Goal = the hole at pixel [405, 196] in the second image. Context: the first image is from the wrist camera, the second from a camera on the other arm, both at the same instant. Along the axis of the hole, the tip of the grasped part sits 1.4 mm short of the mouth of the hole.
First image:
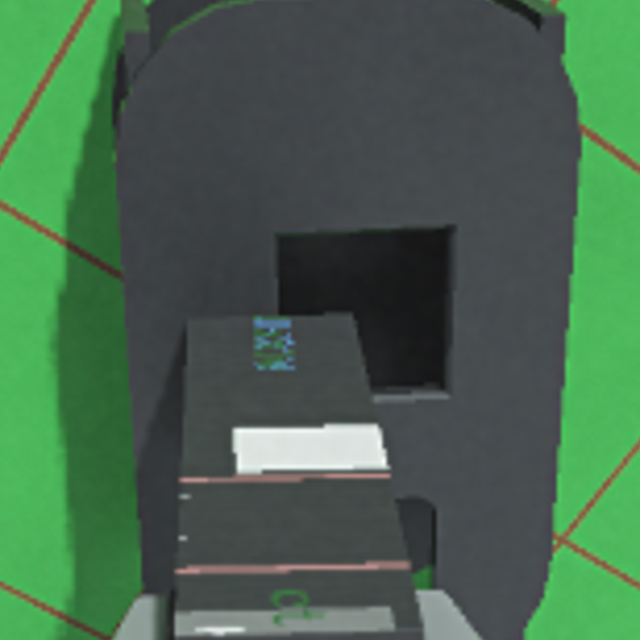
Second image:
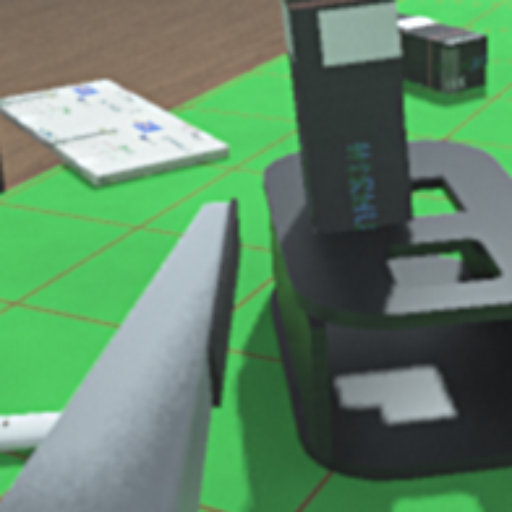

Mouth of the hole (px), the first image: (363, 318)
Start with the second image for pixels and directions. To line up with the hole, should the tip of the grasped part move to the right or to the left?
Right
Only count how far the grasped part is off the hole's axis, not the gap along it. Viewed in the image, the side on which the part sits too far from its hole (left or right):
Left
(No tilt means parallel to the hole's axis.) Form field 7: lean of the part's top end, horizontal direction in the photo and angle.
Left, 3.8°
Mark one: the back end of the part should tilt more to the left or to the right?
right
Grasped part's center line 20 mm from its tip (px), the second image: (348, 121)
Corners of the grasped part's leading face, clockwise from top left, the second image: (305, 199), (396, 186), (414, 221), (316, 235)
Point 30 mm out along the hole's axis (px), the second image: (403, 66)
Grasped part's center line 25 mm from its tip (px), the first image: (278, 475)
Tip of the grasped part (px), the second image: (358, 210)
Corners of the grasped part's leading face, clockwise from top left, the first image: (188, 317), (353, 313), (350, 464), (193, 468)
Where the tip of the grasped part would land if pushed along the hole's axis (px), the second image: (358, 216)
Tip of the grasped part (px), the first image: (271, 392)
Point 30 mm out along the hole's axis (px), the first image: (404, 408)
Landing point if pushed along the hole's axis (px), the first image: (270, 388)
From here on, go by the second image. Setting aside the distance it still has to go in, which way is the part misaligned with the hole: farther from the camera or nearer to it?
Nearer
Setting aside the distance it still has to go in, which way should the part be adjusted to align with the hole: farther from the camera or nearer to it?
Farther
